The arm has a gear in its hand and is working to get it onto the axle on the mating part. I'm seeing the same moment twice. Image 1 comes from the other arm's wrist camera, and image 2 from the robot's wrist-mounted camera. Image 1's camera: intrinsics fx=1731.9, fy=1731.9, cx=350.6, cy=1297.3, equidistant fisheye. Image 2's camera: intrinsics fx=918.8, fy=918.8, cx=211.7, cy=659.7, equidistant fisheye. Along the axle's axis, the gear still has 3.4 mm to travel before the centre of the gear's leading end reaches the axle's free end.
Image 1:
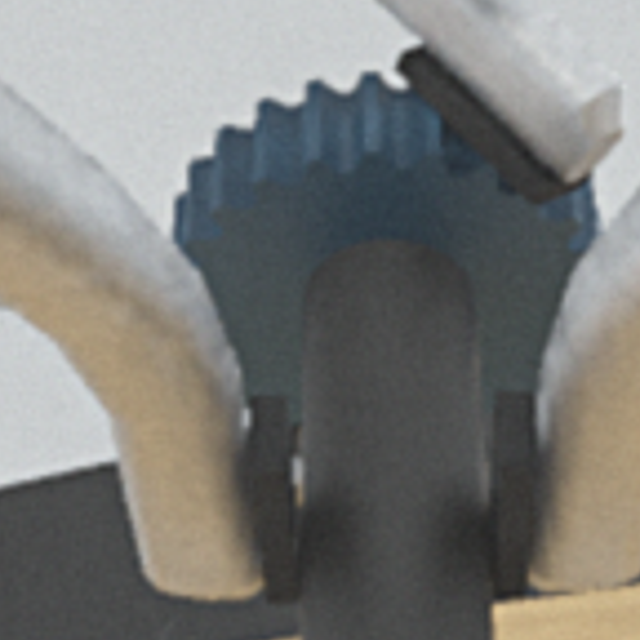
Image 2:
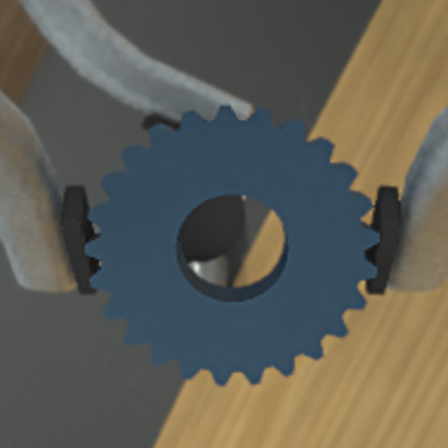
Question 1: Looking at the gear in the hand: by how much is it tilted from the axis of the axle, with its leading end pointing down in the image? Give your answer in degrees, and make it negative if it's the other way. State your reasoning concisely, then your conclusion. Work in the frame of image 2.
Leading end at [232, 237]
10 mm back along its center line: [232, 250]
If it were straight, that would be at [232, 250]
The difference has a component of 0.0 px up in the image
At about 9.14 px/mm, that's 0.0 / 9.14 = 0.0 mm
Its tail end leans asin(0.0 / 10) = 0° that way
Answer: 0

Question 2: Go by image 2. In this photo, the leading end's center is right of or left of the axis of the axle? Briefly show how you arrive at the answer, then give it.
Leading end at [232, 237], axle at [195, 216]
Gap along the axis ≈ 3.4 mm
Pushed straight on, it lands at [232, 233]
Its miss has a component of 36.1 px right
Scale that way ≈ 8.47 px/mm
Offset = 36.1 / 8.47 = 4.3 mm
Answer: Right

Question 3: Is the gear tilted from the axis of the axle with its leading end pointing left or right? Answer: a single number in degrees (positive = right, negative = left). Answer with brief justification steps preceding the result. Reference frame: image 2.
Leading end at [232, 237]
10 mm back along its center line: [232, 250]
If it were straight, that would be at [232, 250]
The difference has a component of 0.0 px left
At about 9.56 px/mm, that's 0.0 / 9.56 = 0.0 mm
Its tail end leans asin(0.0 / 10) = 0° that way
Answer: 0

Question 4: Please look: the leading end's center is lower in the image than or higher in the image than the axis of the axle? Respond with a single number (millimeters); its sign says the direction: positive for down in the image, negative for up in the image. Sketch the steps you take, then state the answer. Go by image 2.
Leading end at [232, 237], axle at [195, 216]
Gap along the axis ≈ 3.4 mm
Pushed straight on, it lands at [232, 233]
Its miss has a component of 17.3 px down in the image
Scale that way ≈ 8.1 px/mm
Offset = 17.3 / 8.1 = 2.1 mm
Answer: +2.1
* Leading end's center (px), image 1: [388, 310]
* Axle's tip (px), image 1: [388, 298]
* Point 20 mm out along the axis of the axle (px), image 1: [383, 118]
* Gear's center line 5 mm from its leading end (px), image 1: [387, 263]
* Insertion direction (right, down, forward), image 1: [0.01, 0.98, -0.19]
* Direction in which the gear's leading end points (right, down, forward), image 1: [0.01, 0.98, -0.19]
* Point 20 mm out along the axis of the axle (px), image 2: [188, 238]
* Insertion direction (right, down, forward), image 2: [0.02, -0.56, 0.83]
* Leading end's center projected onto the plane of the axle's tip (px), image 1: [389, 344]

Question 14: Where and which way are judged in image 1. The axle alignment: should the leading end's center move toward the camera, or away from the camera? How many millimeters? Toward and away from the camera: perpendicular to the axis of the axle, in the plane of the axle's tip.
Toward, 4.8 mm

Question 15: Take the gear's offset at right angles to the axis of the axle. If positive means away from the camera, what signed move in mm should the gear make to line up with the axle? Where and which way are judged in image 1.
-4.8 mm
